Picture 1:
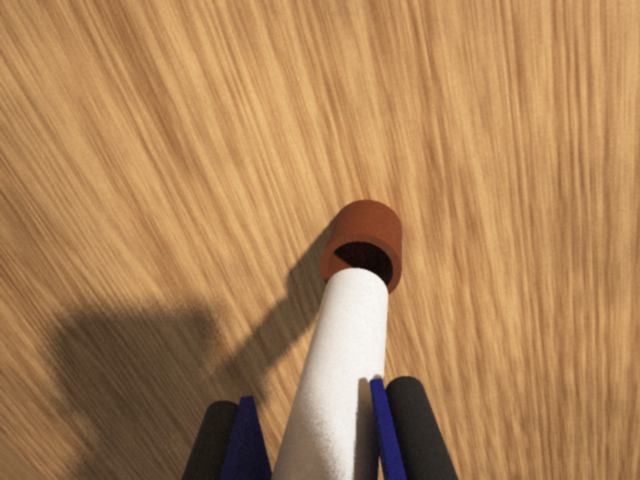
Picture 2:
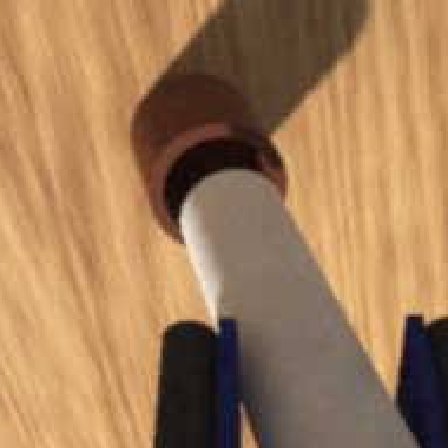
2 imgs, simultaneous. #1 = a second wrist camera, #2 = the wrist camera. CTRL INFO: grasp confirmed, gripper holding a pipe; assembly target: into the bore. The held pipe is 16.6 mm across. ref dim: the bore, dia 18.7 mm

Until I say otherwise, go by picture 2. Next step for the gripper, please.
It's lined up and straight, so guide it straight in.
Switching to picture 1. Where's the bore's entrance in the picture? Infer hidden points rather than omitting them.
x=360, y=269
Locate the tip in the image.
x=356, y=294
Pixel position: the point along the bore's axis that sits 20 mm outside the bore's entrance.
x=352, y=313
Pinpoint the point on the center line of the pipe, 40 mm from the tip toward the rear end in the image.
x=334, y=425
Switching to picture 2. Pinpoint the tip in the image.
x=233, y=217
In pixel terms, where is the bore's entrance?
x=219, y=190
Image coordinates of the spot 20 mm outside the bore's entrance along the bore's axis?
x=245, y=247
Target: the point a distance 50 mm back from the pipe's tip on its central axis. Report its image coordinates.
x=318, y=411
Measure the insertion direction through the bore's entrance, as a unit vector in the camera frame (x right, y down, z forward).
[-0.30, -0.56, 0.77]
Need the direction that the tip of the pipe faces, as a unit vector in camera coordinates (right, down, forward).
[-0.30, -0.57, 0.77]
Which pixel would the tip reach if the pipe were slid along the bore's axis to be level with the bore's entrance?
x=219, y=187
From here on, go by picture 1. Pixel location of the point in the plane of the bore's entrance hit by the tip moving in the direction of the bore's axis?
x=360, y=271
